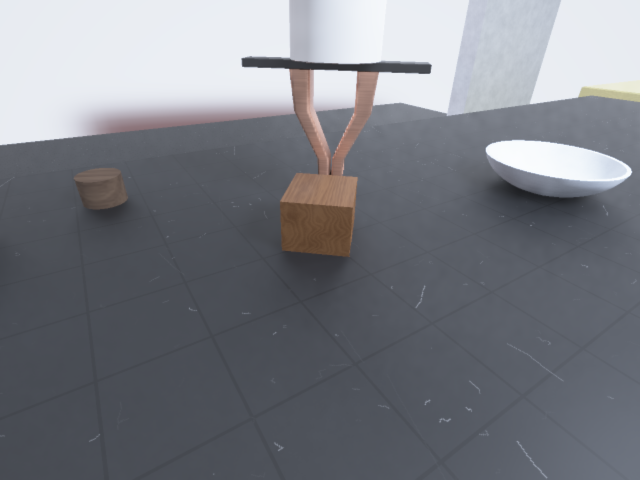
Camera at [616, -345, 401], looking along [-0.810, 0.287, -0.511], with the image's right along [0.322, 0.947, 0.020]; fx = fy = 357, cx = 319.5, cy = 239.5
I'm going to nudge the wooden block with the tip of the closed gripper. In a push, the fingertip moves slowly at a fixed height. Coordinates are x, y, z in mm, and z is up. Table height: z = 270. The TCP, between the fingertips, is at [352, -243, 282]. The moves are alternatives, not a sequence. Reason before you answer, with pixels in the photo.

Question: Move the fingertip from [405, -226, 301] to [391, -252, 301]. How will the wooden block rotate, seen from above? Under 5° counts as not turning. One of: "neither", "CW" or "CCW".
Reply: Center of mass: [321, 212]
Path: [379, 191] to [338, 188]
Looking along the push, its line passes 16 mm right of the center of mass.
Pushing on the right turns it counterclockwise.
Answer: CCW

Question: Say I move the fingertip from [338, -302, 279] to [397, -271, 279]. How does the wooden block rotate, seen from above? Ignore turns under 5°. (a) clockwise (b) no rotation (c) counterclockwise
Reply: Center of mass: [321, 212]
Path: [258, 195] to [315, 221]
The line of the push goes through the center of mass.
The fingertip meets that side 35° from head-on, so it slides along it, and the force ends up left of the center of mass.
That turns it clockwise.
Answer: a
